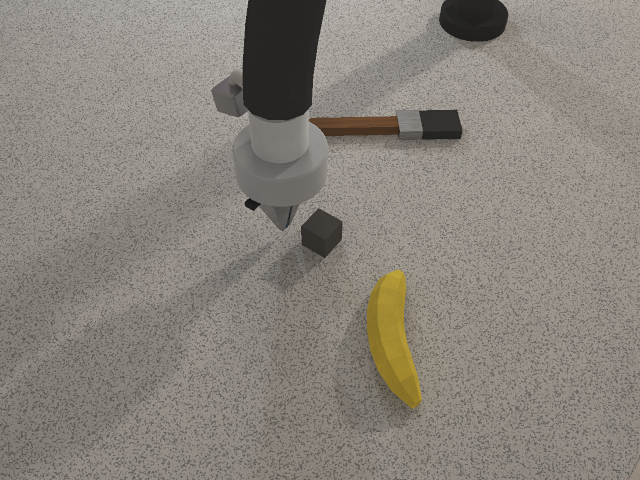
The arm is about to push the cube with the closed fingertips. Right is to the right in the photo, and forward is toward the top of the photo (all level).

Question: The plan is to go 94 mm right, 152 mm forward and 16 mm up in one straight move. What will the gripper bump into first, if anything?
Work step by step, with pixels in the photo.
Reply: Path of the gripper's tip: (284, 226) to (373, 113)
Height above the table: 11 mm to 27 mm
Nothing is in the way.
Answer: Nothing
